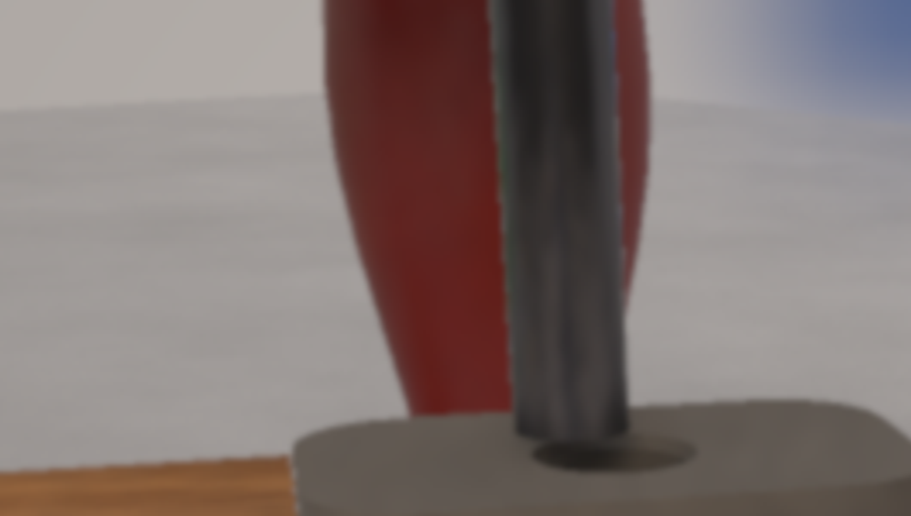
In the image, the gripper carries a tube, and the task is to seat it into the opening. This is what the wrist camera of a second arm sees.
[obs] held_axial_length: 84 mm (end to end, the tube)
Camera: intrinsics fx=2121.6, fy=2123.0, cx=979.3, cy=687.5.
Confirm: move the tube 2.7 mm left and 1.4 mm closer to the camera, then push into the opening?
Not yet. That move goes the wrong way. Tilt the tube's upper end 2° closer to the camera, pivoting on its tip. Shift the tube 2.7 mm right and 1.4 mm closer to the camera. Then push it straight in.
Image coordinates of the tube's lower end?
[572, 429]
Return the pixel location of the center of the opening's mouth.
[615, 452]
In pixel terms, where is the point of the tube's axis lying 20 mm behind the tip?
[557, 117]
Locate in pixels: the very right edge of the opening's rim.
[685, 451]
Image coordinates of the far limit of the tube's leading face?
[572, 419]
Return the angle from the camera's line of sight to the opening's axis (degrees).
76°
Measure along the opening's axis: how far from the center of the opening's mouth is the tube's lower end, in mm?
1.3 mm
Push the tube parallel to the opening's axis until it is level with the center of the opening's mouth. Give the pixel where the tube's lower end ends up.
[573, 448]
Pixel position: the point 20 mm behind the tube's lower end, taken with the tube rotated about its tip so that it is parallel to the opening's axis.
[557, 118]
